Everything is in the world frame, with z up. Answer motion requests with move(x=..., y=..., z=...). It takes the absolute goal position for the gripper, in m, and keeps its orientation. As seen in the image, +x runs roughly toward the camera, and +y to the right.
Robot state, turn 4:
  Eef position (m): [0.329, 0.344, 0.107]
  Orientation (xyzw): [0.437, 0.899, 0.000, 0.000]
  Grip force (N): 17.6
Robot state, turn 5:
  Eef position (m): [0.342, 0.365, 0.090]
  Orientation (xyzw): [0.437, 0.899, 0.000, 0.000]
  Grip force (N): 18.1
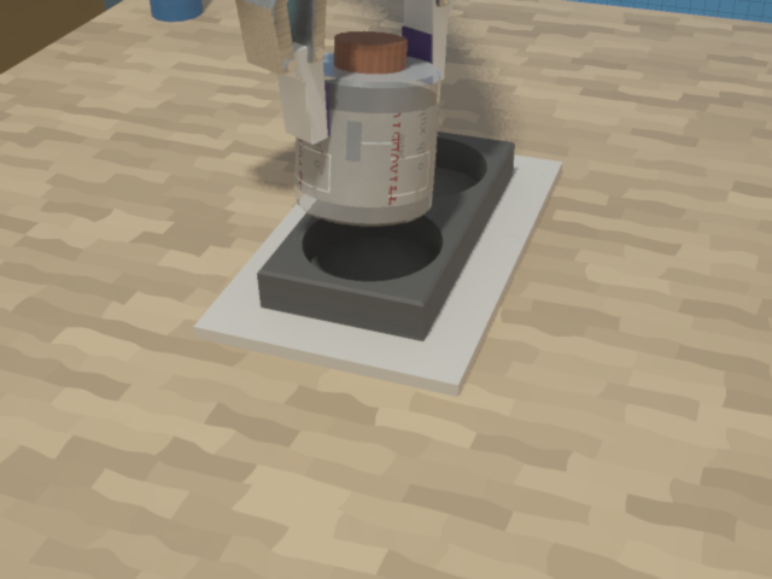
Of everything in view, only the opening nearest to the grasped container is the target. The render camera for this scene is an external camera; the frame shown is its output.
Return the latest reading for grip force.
18.1 N
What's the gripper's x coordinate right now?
0.342
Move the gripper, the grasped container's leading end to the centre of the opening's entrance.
move(x=0.346, y=0.368, z=0.072)
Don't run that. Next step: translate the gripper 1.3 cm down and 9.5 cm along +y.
move(x=0.342, y=0.460, z=0.077)
